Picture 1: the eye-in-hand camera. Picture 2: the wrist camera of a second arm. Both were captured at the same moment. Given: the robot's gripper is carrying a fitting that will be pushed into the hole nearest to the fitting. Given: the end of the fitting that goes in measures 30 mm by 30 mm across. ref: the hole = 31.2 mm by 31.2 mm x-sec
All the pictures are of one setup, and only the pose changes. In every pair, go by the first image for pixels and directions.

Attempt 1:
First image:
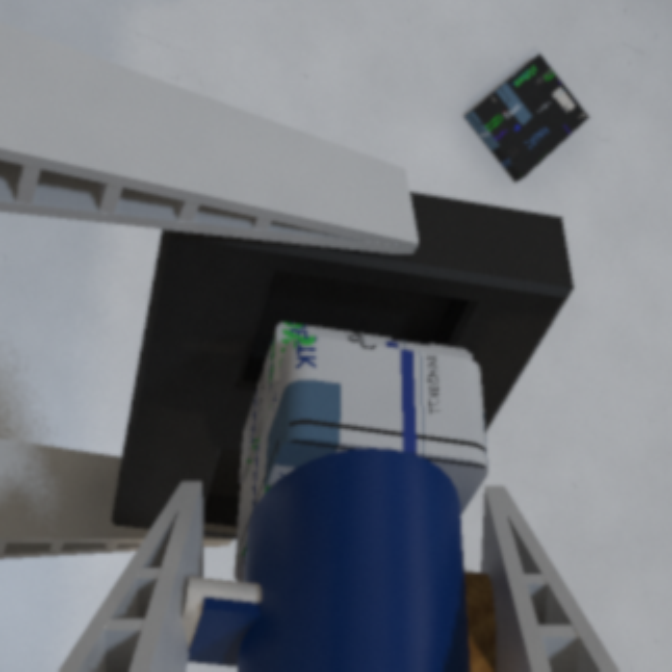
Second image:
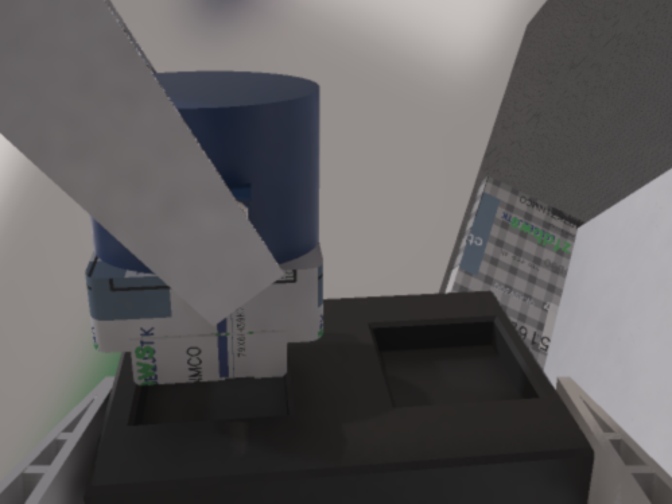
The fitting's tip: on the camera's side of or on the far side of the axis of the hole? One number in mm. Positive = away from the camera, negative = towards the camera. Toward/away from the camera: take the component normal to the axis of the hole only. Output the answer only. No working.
+0.4
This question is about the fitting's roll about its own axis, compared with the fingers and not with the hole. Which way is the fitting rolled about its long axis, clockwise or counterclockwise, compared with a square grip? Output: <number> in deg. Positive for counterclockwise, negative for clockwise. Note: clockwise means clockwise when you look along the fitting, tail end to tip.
-12.7
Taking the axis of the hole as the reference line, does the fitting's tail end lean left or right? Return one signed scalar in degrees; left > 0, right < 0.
+0.1
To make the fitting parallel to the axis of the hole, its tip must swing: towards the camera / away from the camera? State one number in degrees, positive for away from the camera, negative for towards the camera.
0.0
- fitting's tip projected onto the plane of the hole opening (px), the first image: (353, 348)

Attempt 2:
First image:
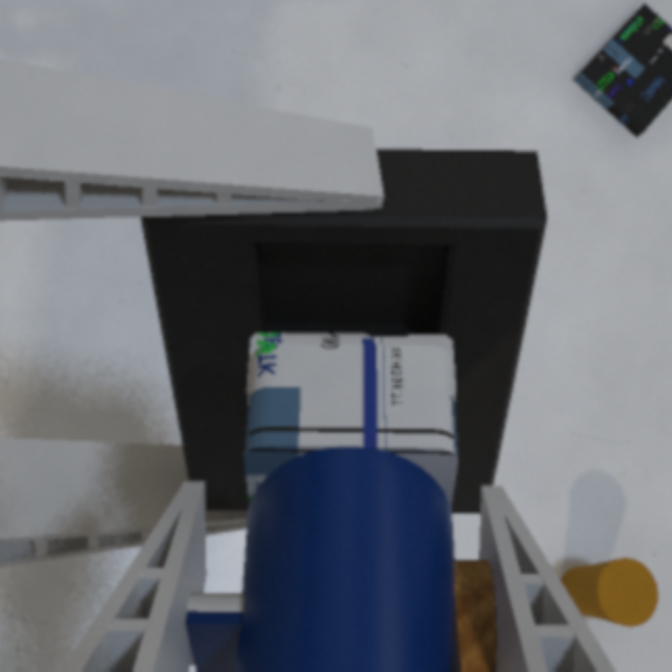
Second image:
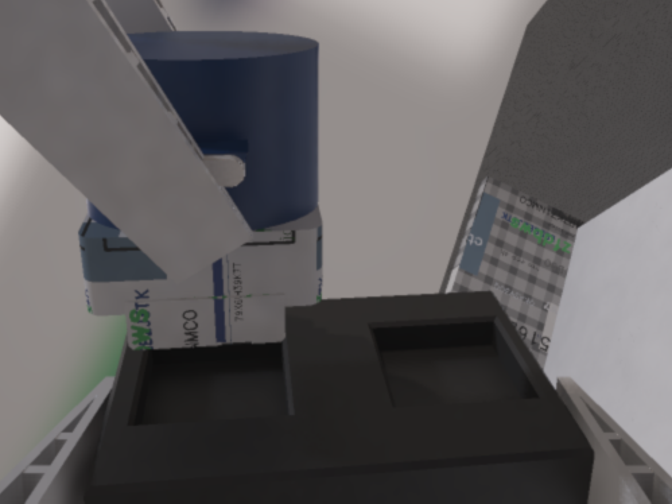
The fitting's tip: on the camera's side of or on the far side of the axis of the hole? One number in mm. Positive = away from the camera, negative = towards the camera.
0.0
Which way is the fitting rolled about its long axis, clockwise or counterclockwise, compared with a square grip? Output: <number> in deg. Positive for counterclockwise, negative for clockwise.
0.0
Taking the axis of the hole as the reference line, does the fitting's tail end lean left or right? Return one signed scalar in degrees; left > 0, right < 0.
0.0
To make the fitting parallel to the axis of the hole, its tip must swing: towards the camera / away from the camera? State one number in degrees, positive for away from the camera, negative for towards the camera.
0.0
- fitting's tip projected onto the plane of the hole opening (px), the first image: (351, 306)

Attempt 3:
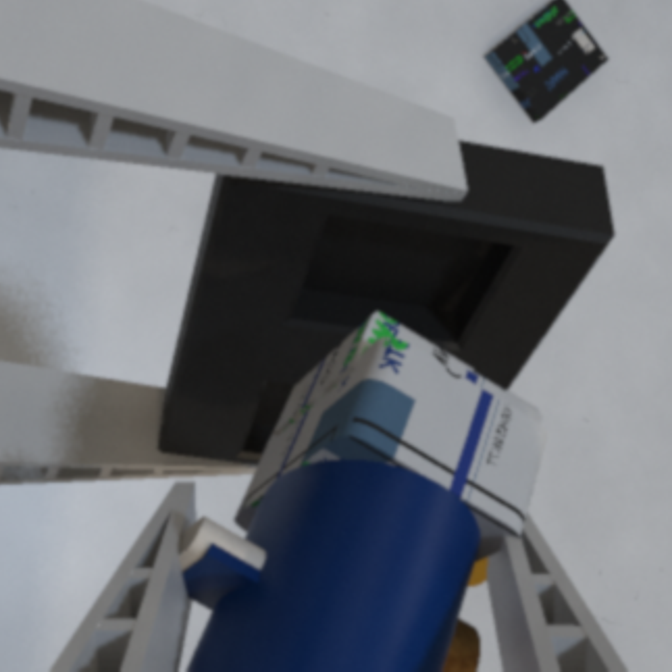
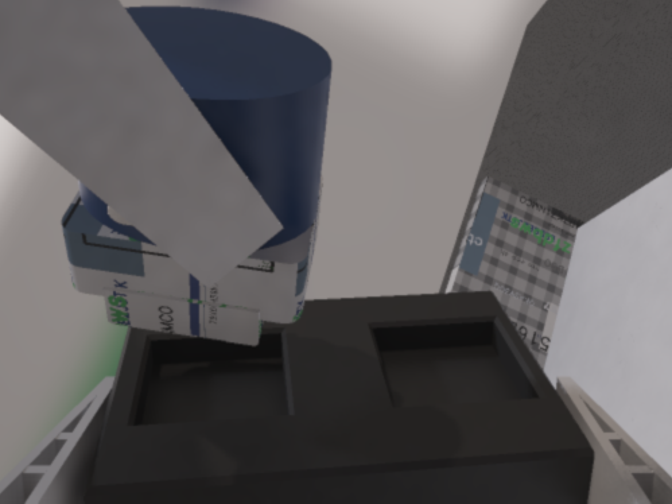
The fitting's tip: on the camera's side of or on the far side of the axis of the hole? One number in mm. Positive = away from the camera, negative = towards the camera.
-1.0
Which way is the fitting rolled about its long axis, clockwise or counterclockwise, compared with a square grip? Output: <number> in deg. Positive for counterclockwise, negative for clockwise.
-25.8
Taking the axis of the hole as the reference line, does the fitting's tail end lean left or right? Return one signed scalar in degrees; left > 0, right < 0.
+18.6
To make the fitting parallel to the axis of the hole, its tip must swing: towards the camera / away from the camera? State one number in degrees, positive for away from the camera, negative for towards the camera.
-2.8
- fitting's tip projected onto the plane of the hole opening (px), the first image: (412, 284)

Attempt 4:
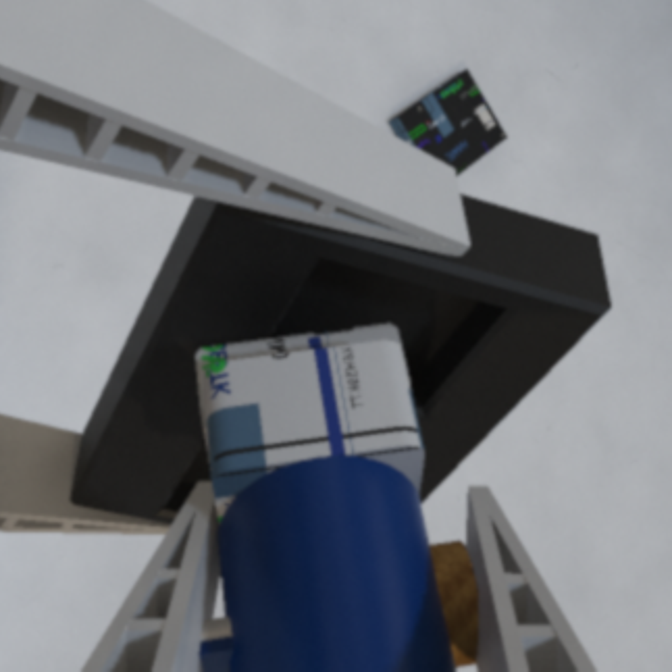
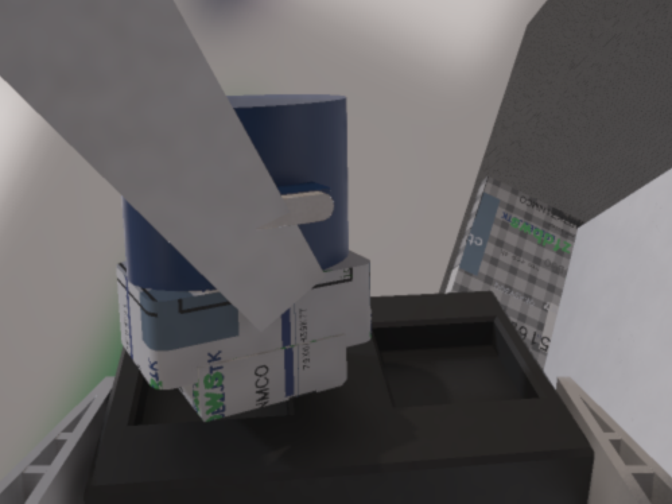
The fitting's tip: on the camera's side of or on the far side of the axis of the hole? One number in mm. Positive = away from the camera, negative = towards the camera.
+3.1
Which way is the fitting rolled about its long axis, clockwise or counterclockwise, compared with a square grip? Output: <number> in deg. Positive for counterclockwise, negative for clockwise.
-0.3
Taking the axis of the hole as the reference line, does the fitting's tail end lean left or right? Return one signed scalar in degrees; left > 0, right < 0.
-9.7
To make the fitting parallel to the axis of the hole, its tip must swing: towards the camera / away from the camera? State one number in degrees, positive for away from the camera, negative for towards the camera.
+3.5
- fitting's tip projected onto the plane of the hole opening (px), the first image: (299, 353)

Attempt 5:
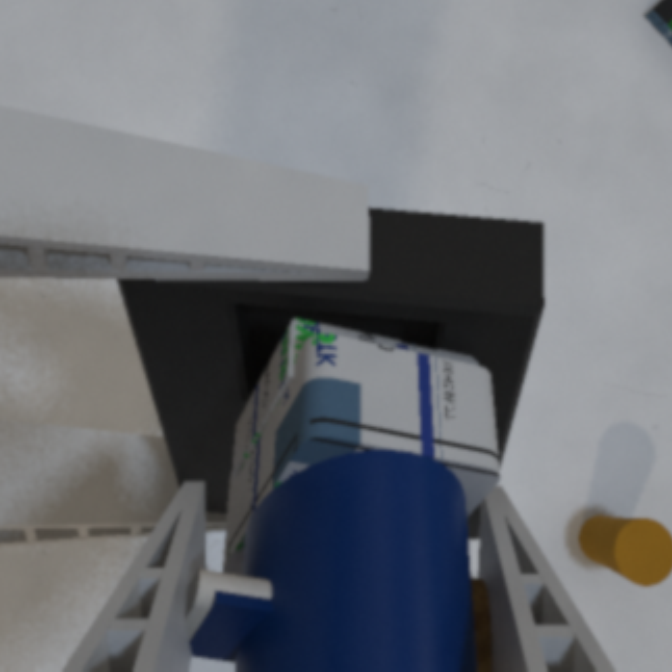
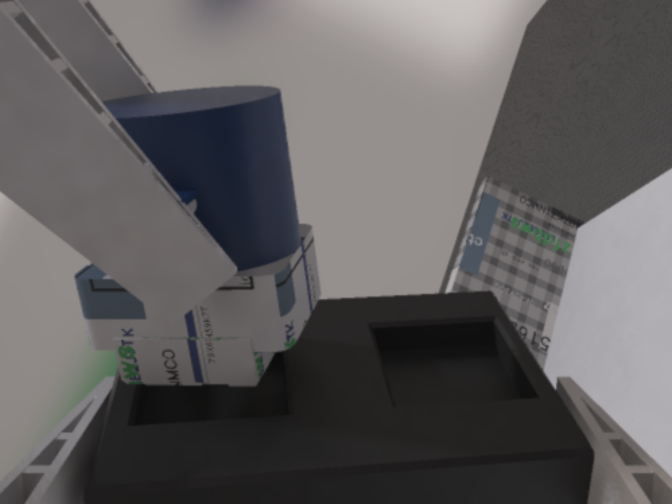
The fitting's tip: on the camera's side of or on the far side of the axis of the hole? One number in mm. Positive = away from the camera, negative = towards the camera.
+0.2
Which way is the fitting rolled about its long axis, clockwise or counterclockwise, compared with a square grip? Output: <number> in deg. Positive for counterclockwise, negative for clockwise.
-19.0
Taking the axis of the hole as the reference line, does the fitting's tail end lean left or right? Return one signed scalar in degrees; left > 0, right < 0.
-5.0
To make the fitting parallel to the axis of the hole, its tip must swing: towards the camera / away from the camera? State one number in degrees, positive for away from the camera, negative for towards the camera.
-7.0
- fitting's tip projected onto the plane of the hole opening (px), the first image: (355, 367)
